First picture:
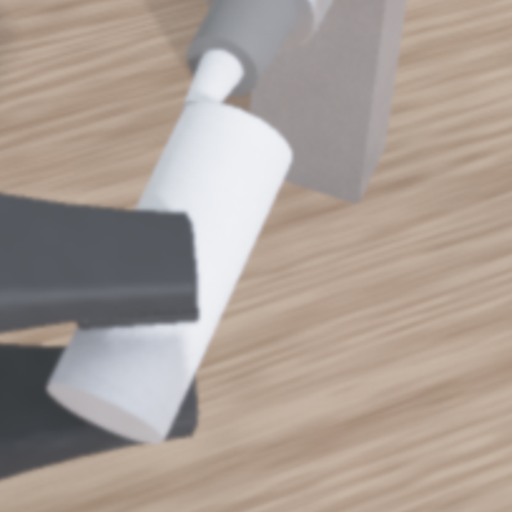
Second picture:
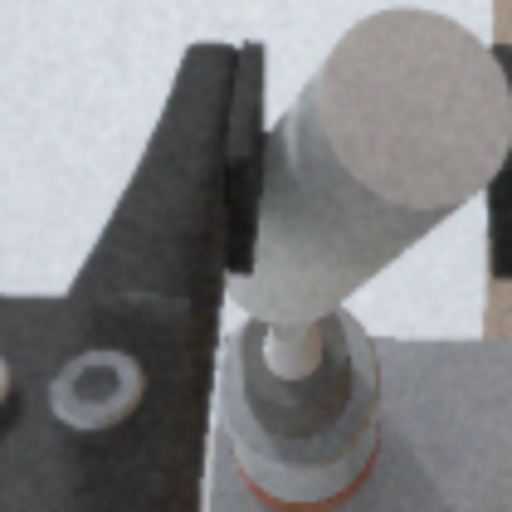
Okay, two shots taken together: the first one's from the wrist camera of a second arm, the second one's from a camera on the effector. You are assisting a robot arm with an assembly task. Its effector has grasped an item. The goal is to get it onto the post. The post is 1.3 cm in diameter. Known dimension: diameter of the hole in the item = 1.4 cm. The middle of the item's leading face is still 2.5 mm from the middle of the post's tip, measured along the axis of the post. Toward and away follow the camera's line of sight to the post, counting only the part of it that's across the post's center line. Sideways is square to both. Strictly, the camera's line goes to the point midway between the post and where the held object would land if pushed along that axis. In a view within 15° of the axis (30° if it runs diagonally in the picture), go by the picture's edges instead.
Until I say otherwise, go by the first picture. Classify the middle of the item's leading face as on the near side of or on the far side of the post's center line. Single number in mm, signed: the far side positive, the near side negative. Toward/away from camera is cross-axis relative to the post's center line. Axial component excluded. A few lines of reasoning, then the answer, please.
The first picture: leading end at (238, 134), post at (195, 111)
The second picture: leading end at (285, 241), post at (290, 324)
Let g be the gap along the axis, d the offset away from the first picture's camera, and s the offset to the right in the first picture
s ≈ 7.1 mm
In the first picture it looks -0.2 mm out along the axis: 0.77 g + 0.64 d - 0.01 s = -0.2
In the second picture it looks 0.9 mm across the axis (right is positive): 0.85 d + 0.52 s = 0.9
Solving: g = 2.6 mm, d = -3.3 mm
Answer: -3.3
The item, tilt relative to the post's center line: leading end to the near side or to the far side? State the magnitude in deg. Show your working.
If it were straight, the item would be seen about 50° from end-on
It's seen about 67° from end-on
Its back end leans 67 - 50 = 17° to the far side, so its leading end points to the near side
Answer: Near side, 17°
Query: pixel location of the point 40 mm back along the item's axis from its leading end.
(119, 383)
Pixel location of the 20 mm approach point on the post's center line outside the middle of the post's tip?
(138, 206)
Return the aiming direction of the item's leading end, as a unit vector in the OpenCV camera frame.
[0.39, -0.84, 0.38]
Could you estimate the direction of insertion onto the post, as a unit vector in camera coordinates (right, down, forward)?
[0.37, -0.68, 0.63]
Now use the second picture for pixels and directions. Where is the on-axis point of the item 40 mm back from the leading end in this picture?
(401, 121)
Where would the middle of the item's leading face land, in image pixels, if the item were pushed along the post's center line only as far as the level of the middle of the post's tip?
(286, 248)
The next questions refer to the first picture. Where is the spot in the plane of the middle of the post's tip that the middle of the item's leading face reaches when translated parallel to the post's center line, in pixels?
(244, 123)
